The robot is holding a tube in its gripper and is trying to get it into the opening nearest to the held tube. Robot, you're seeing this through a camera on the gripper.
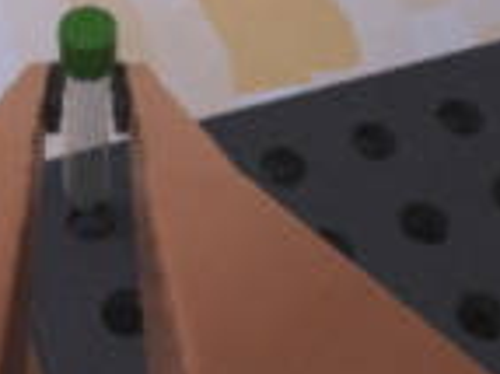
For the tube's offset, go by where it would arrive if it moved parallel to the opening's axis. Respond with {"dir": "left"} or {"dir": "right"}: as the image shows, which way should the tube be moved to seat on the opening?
{"dir": "right"}
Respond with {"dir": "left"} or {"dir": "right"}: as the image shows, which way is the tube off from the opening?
{"dir": "left"}
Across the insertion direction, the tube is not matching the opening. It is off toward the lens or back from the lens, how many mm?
Back from the lens, 1.2 mm.
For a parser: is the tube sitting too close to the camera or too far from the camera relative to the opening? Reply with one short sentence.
It is too far from the camera.
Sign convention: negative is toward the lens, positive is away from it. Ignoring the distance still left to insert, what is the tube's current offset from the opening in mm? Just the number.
1.2
